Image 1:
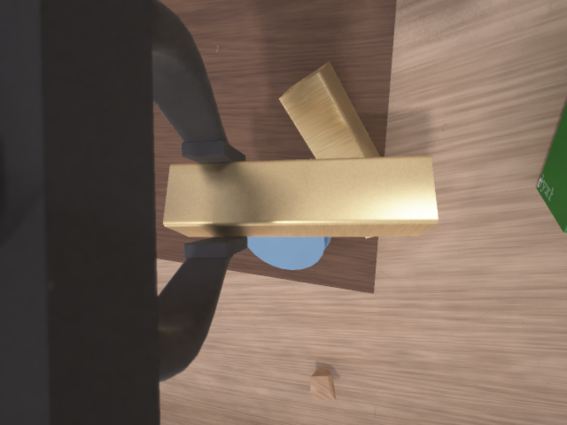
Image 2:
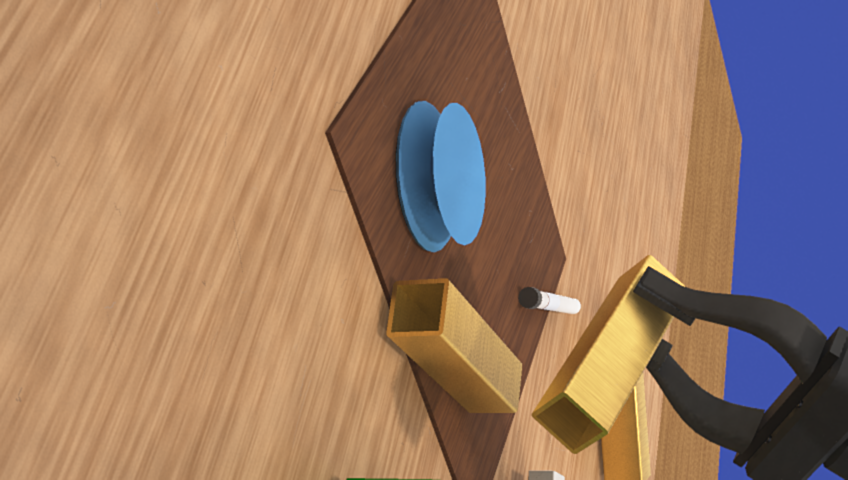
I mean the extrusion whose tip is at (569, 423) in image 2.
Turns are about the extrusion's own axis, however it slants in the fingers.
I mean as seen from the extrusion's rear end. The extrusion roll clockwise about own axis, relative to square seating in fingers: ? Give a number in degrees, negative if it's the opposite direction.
-15
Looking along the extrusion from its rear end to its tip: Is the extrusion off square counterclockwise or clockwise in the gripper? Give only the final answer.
Counterclockwise
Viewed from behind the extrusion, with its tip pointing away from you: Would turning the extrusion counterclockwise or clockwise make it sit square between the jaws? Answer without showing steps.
Clockwise
